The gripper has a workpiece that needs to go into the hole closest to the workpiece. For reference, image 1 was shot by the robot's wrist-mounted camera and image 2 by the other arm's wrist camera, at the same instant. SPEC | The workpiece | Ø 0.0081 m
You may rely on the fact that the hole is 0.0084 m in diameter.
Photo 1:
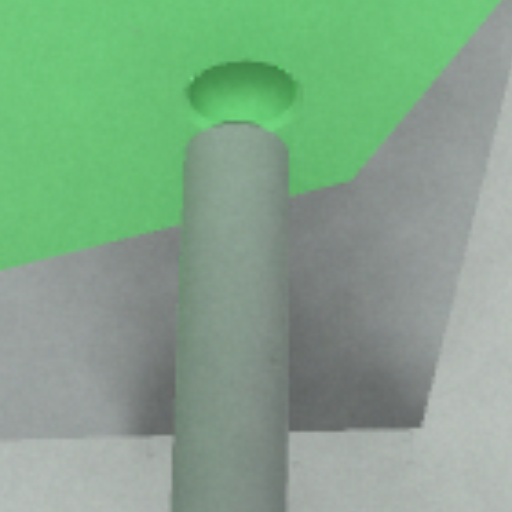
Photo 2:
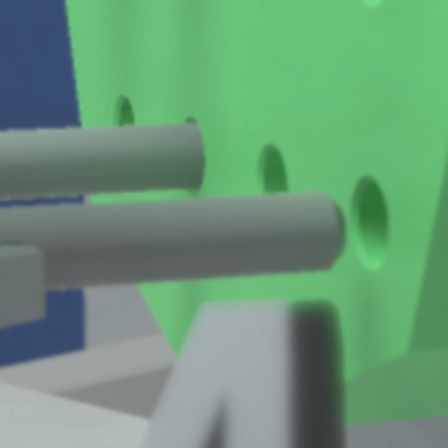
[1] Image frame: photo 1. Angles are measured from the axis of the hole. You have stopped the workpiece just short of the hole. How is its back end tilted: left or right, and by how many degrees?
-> Left, 3°

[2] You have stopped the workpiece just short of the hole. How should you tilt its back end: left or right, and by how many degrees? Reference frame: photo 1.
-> Right, 3°

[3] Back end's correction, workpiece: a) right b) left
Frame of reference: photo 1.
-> a

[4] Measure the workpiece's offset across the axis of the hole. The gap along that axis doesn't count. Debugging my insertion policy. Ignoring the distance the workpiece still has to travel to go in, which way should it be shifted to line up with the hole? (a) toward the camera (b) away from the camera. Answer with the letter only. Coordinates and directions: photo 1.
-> a

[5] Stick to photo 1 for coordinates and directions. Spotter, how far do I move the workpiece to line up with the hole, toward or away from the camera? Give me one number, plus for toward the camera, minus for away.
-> +0.6 mm

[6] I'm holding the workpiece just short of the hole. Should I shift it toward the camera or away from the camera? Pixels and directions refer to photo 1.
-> I should shift it toward the camera.
